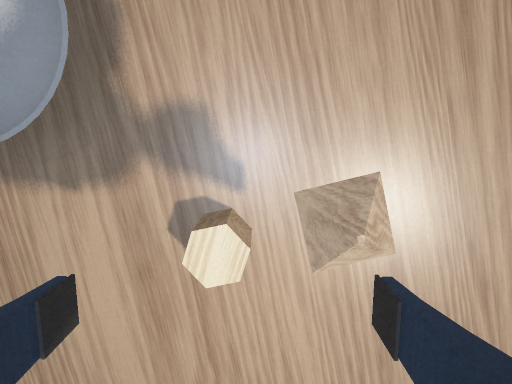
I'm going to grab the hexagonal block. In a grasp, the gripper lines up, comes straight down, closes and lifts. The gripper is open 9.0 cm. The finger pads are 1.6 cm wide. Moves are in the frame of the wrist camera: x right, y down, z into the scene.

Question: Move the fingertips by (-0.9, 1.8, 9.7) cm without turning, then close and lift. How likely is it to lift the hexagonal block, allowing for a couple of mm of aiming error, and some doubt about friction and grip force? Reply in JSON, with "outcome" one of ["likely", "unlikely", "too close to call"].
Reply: {"outcome": "too close to call"}
